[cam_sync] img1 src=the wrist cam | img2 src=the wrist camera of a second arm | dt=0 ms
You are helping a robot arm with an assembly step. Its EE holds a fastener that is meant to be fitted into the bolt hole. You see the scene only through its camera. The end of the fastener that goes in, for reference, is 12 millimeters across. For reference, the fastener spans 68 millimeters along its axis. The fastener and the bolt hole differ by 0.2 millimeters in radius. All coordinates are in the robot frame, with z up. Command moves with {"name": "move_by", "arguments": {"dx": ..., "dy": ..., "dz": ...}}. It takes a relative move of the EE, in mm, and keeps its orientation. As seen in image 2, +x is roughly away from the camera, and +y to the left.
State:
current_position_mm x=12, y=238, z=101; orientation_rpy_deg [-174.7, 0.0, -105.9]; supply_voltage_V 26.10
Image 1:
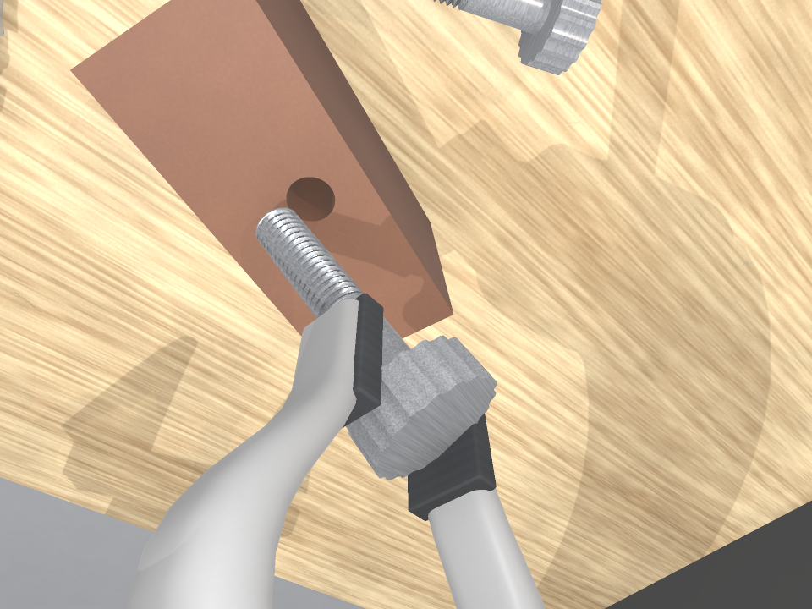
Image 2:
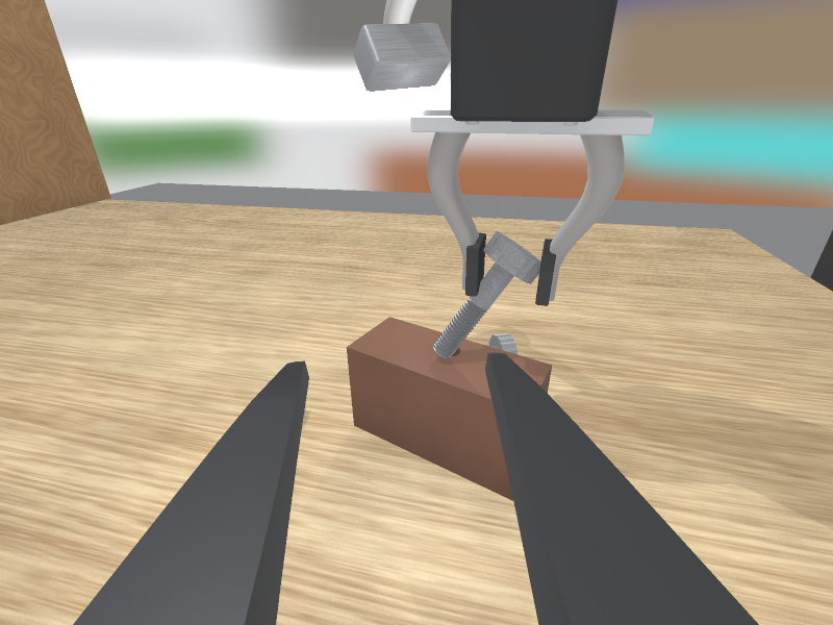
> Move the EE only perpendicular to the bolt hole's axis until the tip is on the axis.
{"name": "move_by", "arguments": {"dx": 9, "dy": -5, "dz": 0}}
